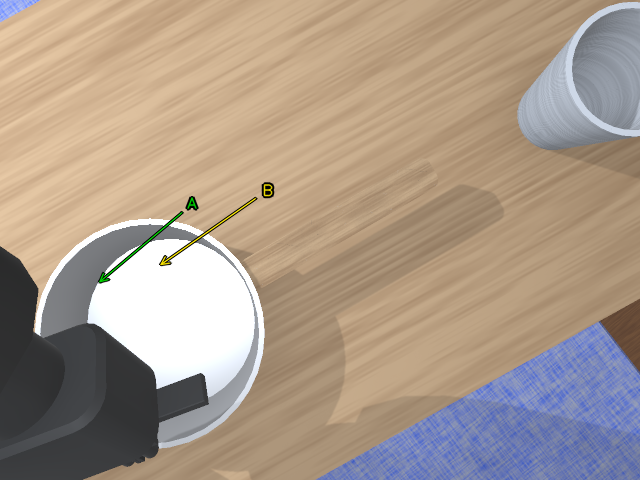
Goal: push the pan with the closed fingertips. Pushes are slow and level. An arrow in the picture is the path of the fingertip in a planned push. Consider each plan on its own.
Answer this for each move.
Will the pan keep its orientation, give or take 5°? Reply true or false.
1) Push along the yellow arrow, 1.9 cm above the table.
false
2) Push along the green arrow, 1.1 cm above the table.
false
